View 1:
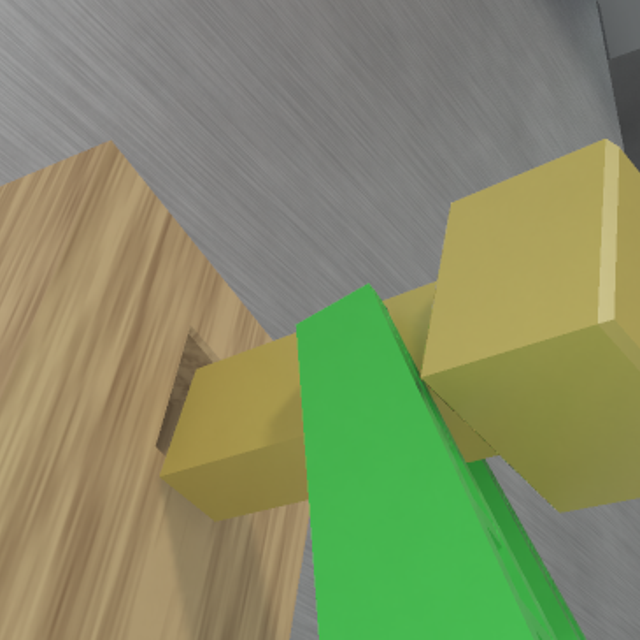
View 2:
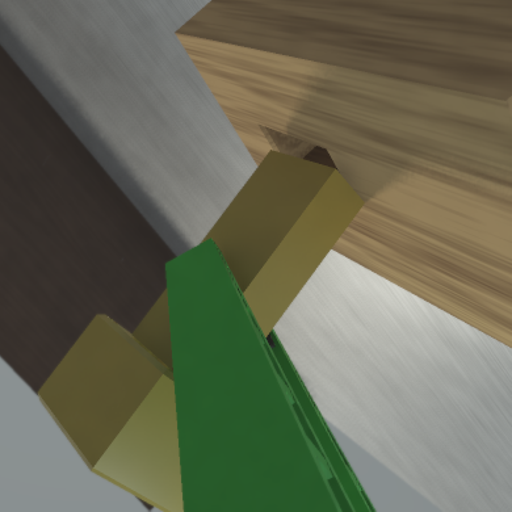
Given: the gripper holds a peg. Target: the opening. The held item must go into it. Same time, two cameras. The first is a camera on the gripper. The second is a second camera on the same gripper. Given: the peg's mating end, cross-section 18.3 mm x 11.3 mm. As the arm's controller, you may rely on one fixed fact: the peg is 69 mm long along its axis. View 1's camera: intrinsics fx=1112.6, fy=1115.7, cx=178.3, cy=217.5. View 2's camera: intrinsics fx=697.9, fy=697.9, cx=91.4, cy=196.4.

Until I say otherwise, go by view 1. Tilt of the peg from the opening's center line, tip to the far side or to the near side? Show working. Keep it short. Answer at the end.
If it were straight, the peg would be seen about 57° from end-on
It's seen about 47° from end-on
Its tail end leans 57 - 47 = 10° to the near side, so its tip points to the far side
=> Far side
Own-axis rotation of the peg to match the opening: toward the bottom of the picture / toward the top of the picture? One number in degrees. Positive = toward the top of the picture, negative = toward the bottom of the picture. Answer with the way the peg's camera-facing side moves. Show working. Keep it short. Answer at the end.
Across its tip, its midline runs from [178, 420] to [231, 465]
Matched to the opening, that would run from [178, 420] to [231, 465]
So it's rolled about 0°
=> 0
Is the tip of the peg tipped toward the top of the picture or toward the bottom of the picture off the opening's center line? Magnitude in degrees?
3° down
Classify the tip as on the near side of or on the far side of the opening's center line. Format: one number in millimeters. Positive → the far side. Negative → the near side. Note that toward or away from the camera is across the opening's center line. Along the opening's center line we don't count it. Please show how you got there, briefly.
View 1: tip at [205, 443], opening at [202, 414]
View 2: tip at [316, 175], opening at [305, 162]
Let g be the gap along the axis, d the offset away from view 1's camera, and s the offset downward in view 1
s ≈ 4.0 mm
In view 1 it looks -0.6 mm out along the axis: 0.84 g + 0.55 d - 0.01 s = -0.6
In view 2 it looks 3.4 mm across the axis (down is positive): -1.0 d - 0.09 s = 3.4
Solving: g = 1.8 mm, d = -3.8 mm
=> -3.8
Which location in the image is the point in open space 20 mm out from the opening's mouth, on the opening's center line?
[322, 386]
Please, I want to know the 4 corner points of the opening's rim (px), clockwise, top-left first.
[192, 332], [240, 388], [213, 501], [160, 444]
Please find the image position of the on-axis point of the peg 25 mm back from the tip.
[342, 402]
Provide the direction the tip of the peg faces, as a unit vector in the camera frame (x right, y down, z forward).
[-0.68, 0.34, 0.65]
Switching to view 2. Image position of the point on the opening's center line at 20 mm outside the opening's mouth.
[234, 226]
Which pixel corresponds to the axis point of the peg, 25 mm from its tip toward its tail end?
[241, 275]
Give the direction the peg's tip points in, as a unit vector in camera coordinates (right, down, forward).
[0.61, -0.79, 0.08]
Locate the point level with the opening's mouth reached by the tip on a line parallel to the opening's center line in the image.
[322, 169]
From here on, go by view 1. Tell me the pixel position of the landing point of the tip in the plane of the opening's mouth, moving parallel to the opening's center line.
[195, 445]
